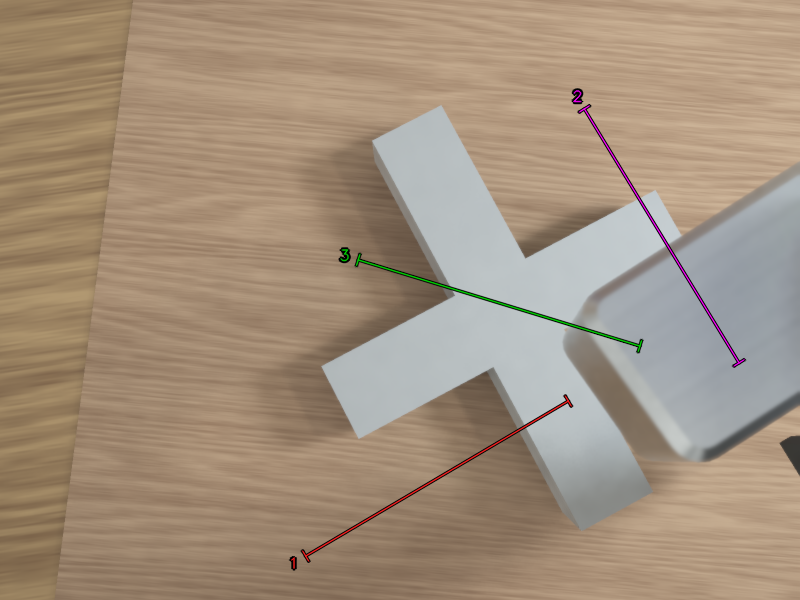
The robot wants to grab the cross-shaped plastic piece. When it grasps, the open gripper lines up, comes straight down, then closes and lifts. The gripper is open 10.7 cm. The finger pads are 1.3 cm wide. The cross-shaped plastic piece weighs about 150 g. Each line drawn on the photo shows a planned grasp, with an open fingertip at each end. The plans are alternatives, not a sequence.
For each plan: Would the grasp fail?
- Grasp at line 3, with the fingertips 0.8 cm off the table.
No
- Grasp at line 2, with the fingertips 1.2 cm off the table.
No
